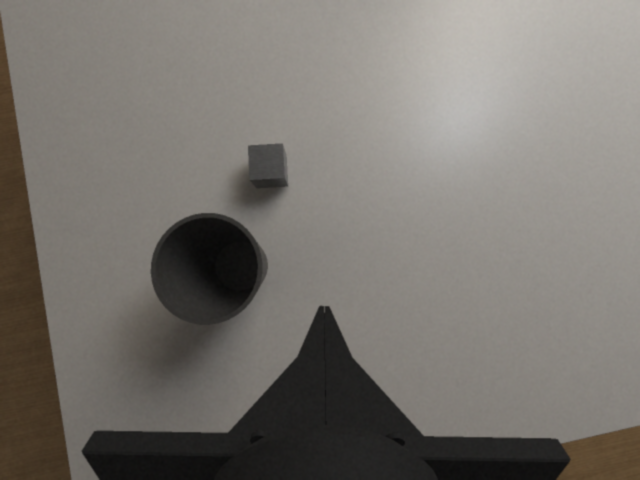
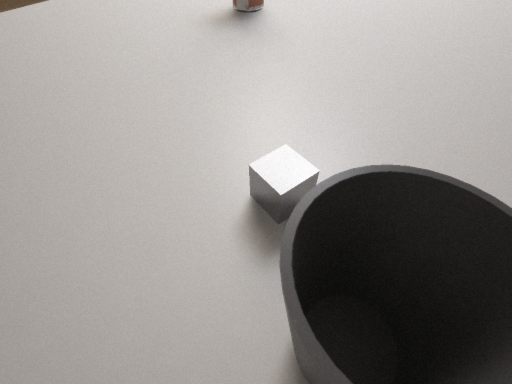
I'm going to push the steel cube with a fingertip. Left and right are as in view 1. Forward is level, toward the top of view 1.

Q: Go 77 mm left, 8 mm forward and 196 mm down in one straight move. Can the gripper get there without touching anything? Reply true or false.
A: false
